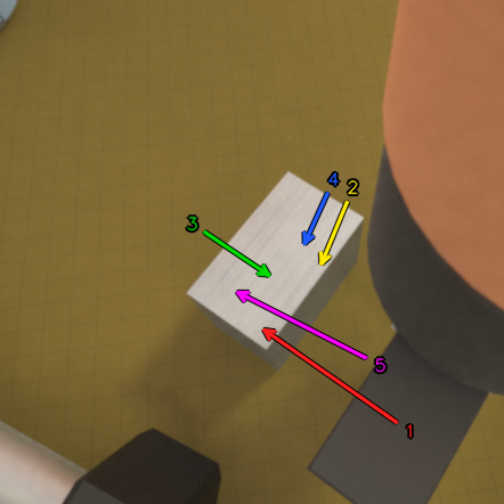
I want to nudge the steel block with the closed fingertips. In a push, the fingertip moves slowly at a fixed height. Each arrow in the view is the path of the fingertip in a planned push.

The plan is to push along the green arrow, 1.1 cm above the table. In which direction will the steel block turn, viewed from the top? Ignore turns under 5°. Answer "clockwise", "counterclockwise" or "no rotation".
no rotation
